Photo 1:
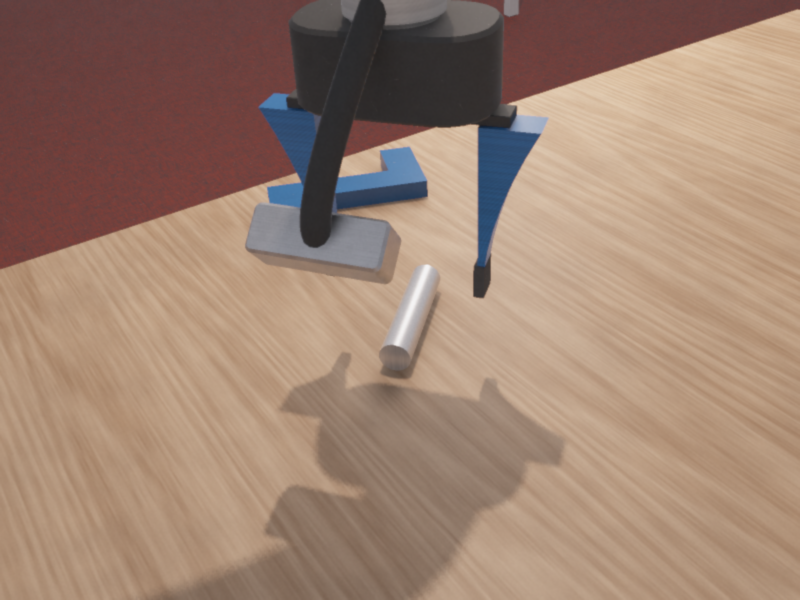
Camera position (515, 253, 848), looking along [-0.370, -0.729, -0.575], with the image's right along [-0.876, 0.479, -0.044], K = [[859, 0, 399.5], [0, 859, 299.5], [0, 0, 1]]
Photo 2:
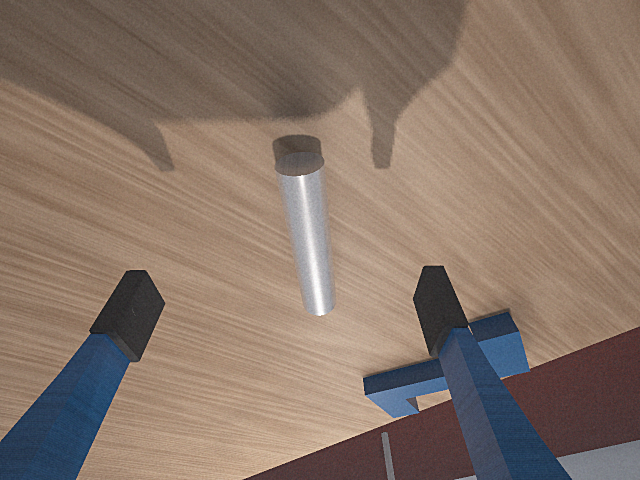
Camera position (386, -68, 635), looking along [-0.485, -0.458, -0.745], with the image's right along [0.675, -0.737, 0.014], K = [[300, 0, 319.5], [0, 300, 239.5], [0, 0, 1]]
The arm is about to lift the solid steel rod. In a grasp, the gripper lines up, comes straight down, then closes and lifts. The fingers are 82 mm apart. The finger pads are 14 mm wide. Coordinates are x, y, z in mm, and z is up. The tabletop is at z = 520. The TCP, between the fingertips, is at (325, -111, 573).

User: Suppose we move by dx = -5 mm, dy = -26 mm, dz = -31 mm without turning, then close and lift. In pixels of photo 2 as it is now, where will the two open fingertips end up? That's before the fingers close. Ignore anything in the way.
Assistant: (237, 263) and (423, 260)

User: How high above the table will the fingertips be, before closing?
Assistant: 23 mm

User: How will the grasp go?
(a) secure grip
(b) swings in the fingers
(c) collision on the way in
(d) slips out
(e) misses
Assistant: e

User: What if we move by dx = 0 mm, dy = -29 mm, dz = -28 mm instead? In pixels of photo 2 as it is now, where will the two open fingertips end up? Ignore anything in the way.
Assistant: (249, 264) and (439, 261)
